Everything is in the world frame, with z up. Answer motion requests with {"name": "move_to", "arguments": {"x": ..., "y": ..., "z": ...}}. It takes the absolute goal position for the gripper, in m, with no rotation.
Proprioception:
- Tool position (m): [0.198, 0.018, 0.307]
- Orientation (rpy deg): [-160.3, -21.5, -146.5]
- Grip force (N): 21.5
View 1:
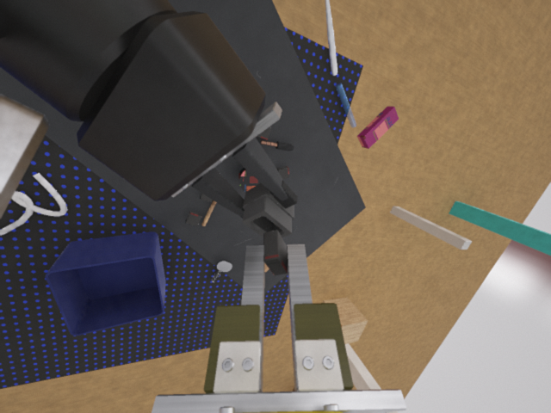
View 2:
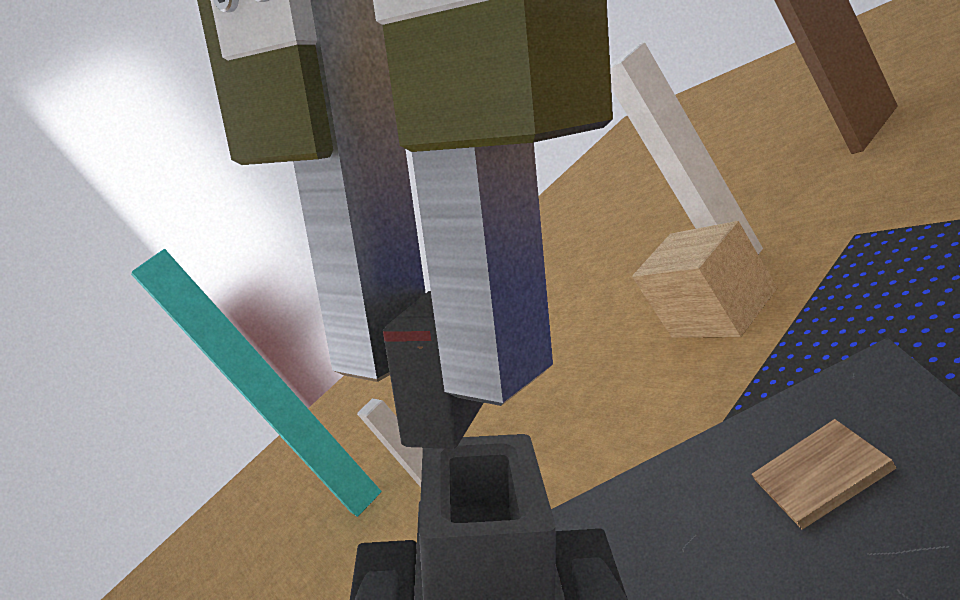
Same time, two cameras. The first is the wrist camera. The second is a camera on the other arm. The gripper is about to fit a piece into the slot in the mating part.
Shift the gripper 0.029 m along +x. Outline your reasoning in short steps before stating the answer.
Now at [0.198, 0.018, 0.307]
Move by [0.029, 0.000, 0.000]
x: 0.198 + 0.029 = 0.227
y: 0.018 + 0.000 = 0.018
z: 0.307 + 0.000 = 0.307
Final answer: {"name": "move_to", "arguments": {"x": 0.227, "y": 0.018, "z": 0.307}}
